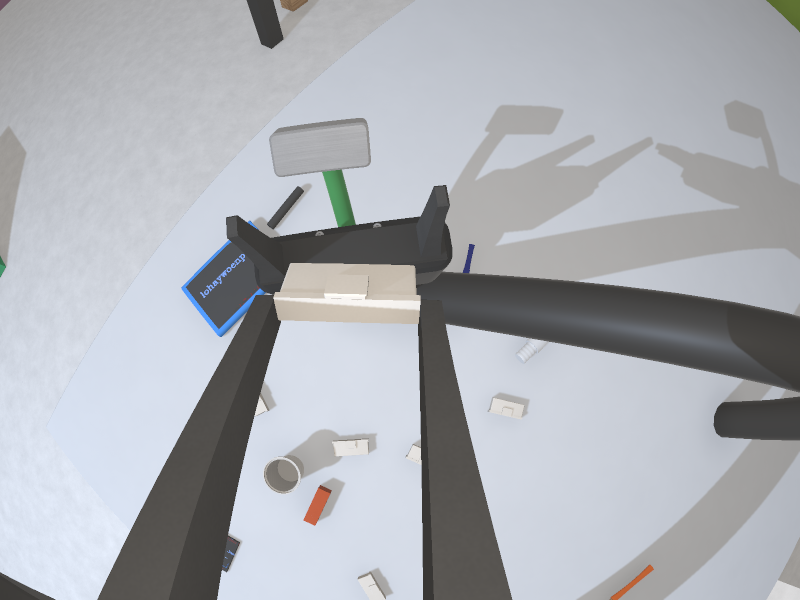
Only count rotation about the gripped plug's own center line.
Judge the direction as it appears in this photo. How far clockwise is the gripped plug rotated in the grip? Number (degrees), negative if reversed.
0.0
